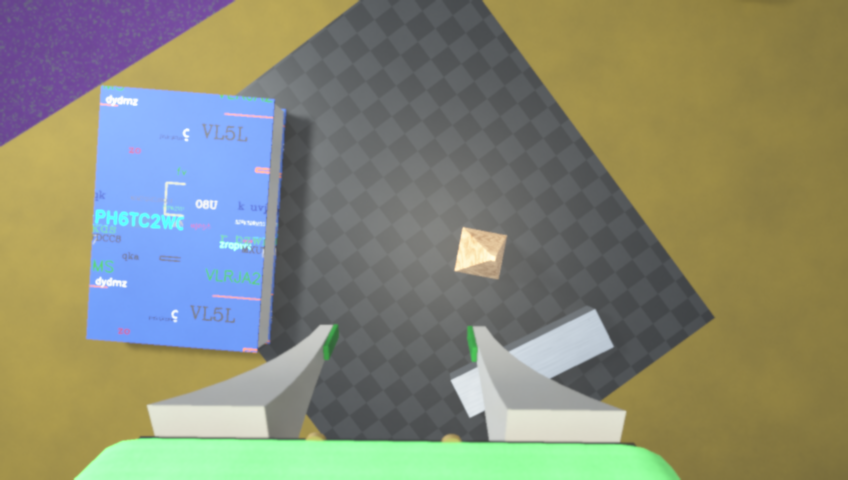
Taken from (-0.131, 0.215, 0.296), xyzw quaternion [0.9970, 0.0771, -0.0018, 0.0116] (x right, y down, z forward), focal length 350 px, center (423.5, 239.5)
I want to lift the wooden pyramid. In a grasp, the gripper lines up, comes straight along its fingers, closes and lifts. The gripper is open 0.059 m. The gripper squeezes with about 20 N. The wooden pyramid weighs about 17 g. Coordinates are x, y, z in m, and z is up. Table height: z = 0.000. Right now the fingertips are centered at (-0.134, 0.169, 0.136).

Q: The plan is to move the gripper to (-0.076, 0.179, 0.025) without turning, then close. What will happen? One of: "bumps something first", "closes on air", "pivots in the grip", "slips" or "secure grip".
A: closes on air

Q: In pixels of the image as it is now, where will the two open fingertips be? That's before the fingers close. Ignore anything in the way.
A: (449, 288) and (526, 289)

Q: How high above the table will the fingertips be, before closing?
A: 0.025 m

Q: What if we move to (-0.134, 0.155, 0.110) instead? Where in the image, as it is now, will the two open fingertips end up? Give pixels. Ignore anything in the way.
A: (347, 341) and (457, 343)

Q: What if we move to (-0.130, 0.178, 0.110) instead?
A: (361, 300) and (471, 301)

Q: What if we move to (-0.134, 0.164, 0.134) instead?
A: (338, 339) and (465, 341)

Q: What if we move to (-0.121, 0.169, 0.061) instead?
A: (384, 301) and (472, 302)

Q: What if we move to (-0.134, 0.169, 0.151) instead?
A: (330, 340) and (471, 342)

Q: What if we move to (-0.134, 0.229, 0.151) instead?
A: (352, 196) and (494, 197)

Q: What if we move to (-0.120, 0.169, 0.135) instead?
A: (368, 334) and (496, 336)

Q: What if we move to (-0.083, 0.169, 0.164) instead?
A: (451, 371) and (607, 373)
